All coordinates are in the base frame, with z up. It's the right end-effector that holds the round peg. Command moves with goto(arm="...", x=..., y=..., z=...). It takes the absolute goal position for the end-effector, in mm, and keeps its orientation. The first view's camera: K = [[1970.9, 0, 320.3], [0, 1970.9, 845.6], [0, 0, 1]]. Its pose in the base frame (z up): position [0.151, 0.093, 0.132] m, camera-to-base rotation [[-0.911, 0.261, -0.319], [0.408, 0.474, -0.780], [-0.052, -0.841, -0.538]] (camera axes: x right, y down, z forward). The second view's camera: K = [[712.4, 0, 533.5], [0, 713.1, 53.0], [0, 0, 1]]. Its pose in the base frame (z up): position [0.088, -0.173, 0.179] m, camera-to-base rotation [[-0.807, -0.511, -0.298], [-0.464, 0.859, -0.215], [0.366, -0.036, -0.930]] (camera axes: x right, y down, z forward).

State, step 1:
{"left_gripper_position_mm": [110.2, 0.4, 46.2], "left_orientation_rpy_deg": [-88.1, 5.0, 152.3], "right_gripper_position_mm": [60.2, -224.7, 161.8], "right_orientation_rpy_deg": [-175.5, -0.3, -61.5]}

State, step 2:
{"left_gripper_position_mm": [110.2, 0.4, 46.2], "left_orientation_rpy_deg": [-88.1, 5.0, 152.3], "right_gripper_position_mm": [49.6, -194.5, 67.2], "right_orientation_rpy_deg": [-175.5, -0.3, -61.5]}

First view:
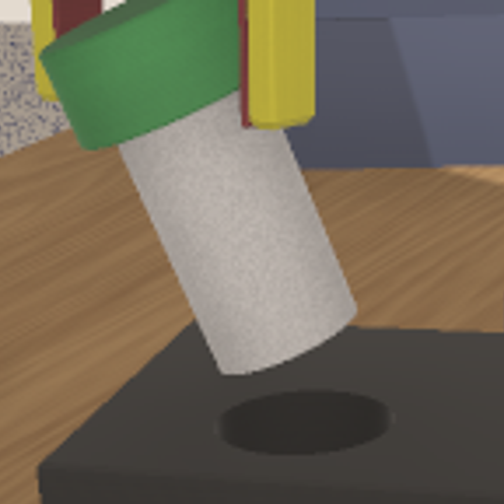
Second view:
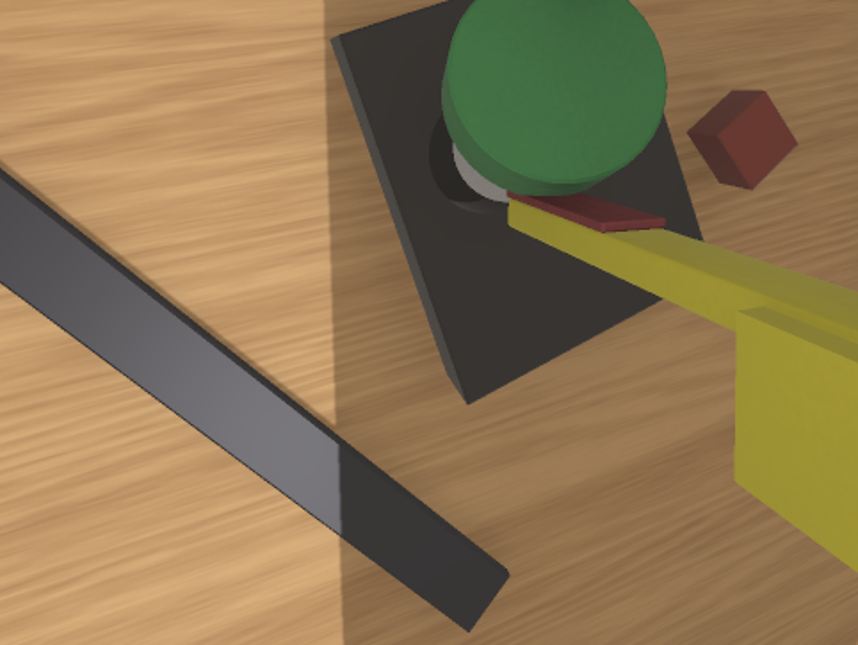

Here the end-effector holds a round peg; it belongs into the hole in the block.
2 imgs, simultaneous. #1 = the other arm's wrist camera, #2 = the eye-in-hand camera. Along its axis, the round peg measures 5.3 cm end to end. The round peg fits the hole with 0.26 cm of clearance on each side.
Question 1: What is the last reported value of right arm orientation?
[-175.5, -0.3, -61.5]

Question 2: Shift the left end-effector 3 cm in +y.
goto(arm="left", x=110.2, y=30.4, z=46.2)
